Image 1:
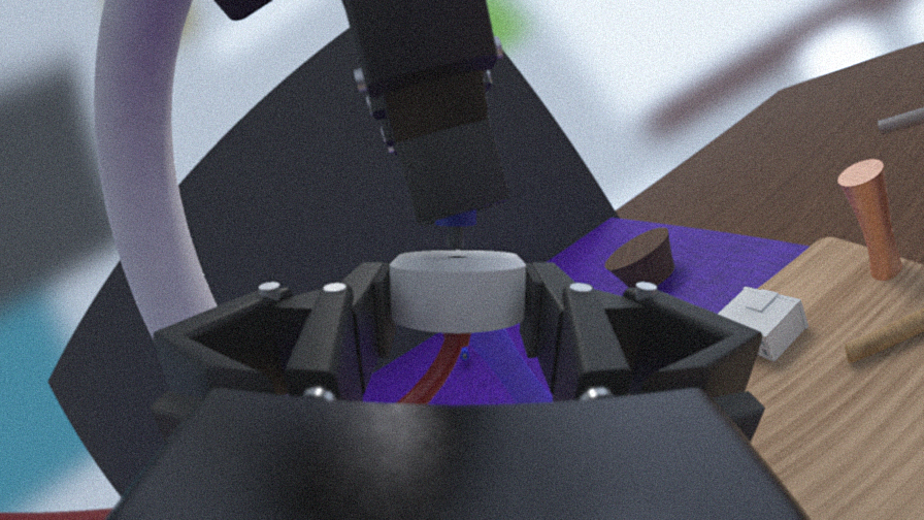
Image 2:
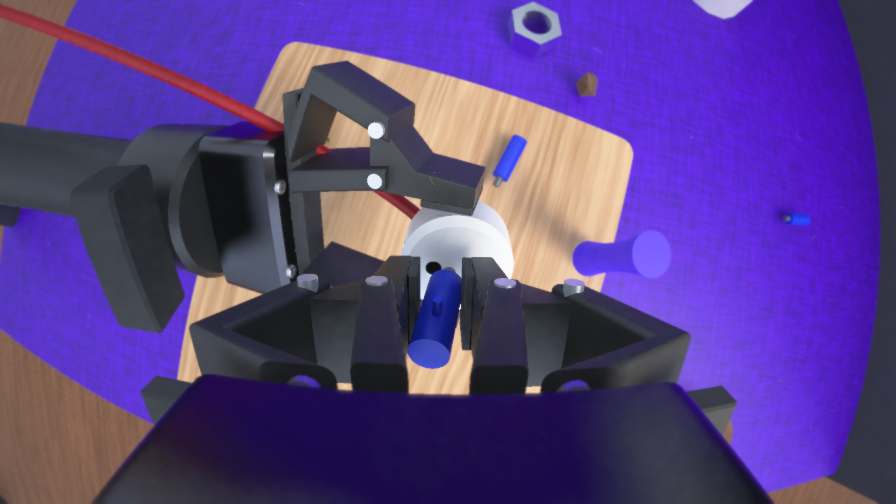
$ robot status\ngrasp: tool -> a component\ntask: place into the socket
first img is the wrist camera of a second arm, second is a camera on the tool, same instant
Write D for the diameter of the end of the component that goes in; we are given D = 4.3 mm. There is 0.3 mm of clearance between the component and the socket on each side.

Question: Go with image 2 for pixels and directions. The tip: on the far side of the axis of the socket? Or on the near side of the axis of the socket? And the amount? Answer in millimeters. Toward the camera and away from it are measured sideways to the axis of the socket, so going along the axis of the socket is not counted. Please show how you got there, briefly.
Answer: Image 2: tip at [449, 272], socket at [433, 268]
Image 1: tip at [455, 247], socket at [457, 256]
Let g be the gap along the axis, d the offset away from image 2's camera, and s the offset to the right in image 2
s ≈ 4.8 mm
In image 2 it looks 0.7 mm out along the axis: 0.57 g + 0.82 d - 0.03 s = 0.7
In image 1 it looks 2.5 mm out along the axis: 1.0 g + 0.09 s = 2.5
Solving: g = 2.1 mm, d = -0.4 mm
So: near side, 0.4 mm
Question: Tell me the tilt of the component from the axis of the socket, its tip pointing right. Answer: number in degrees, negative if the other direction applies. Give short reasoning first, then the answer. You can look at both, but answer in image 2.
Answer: Tip at [449, 272]
30 mm back along its center line: [431, 343]
If it were straight, that would be at [445, 344]
The difference has a component of 14.0 px left
At about 4.21 px/mm, that's 14.0 / 4.21 = 3.3 mm
Its tail end leans asin(3.3 / 30) = 6° that way, so its tip points right
So: 6
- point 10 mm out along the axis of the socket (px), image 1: [457, 215]
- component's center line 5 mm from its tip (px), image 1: [455, 227]
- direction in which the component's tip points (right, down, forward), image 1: [-0.01, 0.98, 0.20]
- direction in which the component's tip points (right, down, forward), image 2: [0.15, -0.52, 0.84]
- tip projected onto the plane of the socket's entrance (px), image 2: [449, 268]
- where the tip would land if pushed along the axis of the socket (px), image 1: [455, 255]
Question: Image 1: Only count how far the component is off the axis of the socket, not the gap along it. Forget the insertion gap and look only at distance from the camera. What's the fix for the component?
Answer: Move it toward the camera.
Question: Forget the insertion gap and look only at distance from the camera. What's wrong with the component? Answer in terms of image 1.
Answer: Too far from the camera.
